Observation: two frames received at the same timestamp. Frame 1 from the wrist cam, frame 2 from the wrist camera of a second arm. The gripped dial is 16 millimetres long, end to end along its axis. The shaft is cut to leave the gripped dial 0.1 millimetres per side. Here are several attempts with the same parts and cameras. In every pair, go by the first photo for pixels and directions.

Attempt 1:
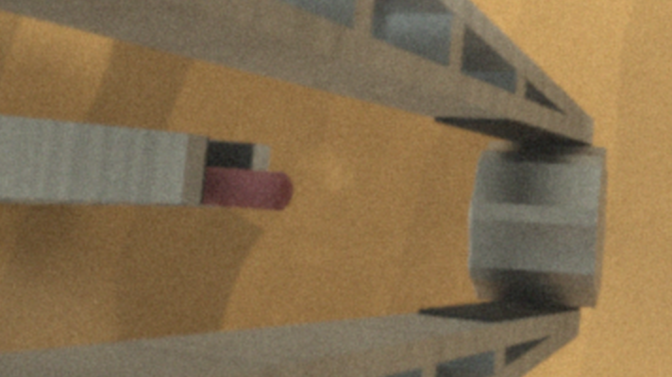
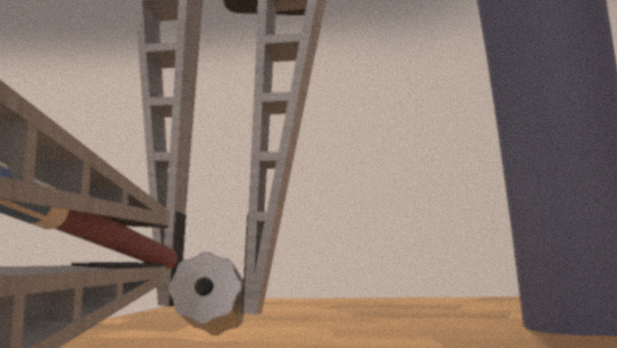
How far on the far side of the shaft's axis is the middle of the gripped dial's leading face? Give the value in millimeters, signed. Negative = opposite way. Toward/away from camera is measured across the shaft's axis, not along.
4.0

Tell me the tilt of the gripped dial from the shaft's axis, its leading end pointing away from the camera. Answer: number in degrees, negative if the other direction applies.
-10.6

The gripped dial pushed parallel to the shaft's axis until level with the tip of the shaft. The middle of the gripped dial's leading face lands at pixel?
[299, 205]

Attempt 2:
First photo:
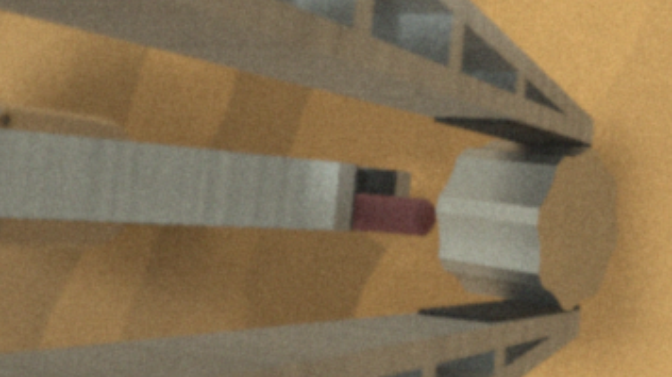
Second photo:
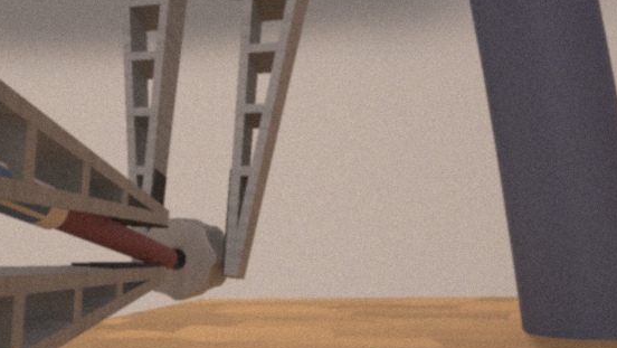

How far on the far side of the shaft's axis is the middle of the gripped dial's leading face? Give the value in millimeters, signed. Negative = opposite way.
-1.2

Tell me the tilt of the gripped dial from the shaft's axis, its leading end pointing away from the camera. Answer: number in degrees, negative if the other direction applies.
10.3

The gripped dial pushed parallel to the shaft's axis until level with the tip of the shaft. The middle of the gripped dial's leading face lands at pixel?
[426, 211]

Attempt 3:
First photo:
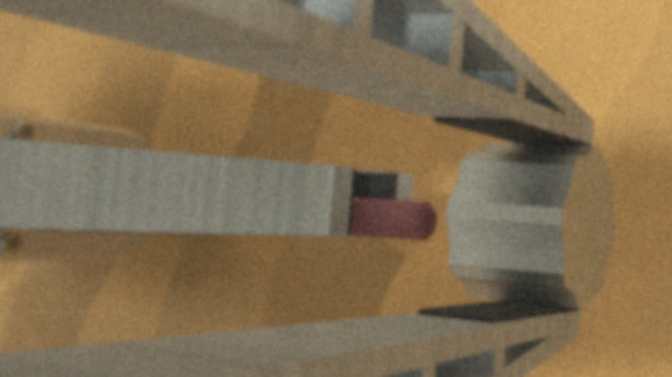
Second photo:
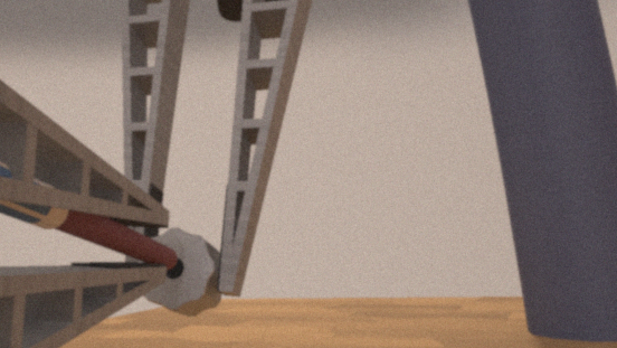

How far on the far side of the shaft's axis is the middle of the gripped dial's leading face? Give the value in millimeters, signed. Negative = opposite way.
1.4

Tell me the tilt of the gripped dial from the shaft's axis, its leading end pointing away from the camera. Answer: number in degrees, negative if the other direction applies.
-2.9

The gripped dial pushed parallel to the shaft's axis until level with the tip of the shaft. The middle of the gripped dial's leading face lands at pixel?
[435, 216]

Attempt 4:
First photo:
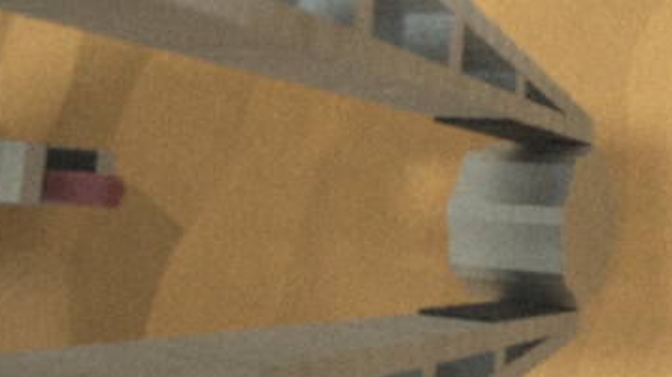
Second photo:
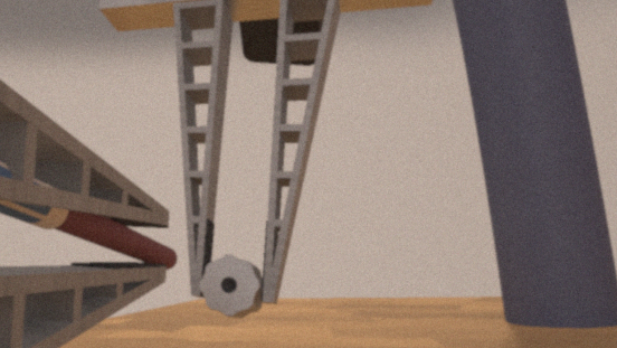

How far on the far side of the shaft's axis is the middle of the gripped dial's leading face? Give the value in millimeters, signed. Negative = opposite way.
0.0

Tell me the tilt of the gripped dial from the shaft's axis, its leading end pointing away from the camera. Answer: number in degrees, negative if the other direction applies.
0.0

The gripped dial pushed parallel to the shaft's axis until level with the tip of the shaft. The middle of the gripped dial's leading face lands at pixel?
[116, 191]

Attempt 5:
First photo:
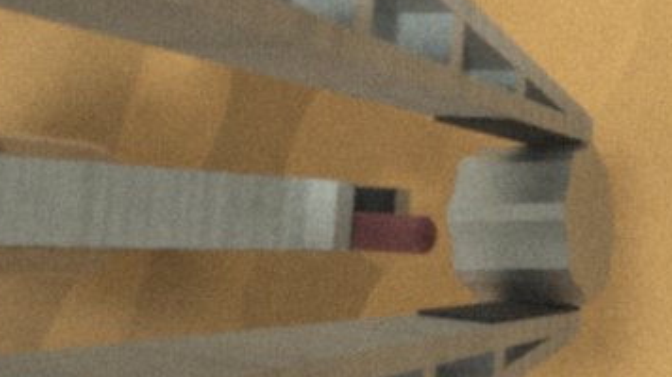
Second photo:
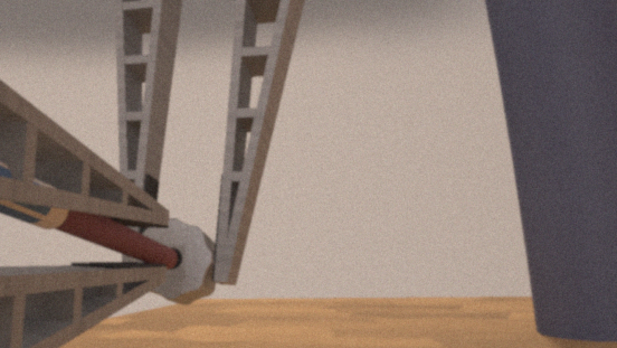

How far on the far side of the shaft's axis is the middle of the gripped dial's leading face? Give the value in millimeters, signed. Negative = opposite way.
-1.2

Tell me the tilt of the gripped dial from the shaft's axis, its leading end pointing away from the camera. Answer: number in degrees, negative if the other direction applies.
-0.9

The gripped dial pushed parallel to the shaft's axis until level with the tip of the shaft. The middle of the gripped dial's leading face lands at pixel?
[427, 222]
